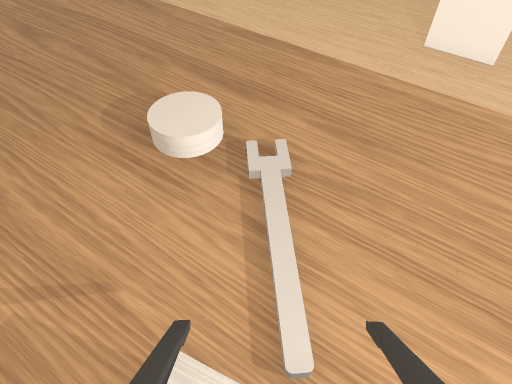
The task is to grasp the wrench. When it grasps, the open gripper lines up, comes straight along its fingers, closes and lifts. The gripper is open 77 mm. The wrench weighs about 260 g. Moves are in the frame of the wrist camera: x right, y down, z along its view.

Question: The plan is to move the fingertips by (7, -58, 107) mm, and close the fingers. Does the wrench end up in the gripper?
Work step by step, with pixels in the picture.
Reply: Open fingertips: (226, 192) and (333, 192)
Their height above the table: 23 mm
Way in: clear.
Between the pads: nothing. They close 17 mm to the side of it.
Answer: No.

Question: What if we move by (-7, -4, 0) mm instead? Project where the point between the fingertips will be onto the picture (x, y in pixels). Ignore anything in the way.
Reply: (263, 315)

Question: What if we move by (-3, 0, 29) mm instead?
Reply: (269, 304)

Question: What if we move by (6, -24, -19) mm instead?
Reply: (296, 280)

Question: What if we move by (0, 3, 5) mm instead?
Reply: (277, 327)

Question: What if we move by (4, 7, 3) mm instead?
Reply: (287, 338)

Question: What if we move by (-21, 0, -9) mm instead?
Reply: (229, 332)

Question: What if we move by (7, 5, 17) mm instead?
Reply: (289, 321)
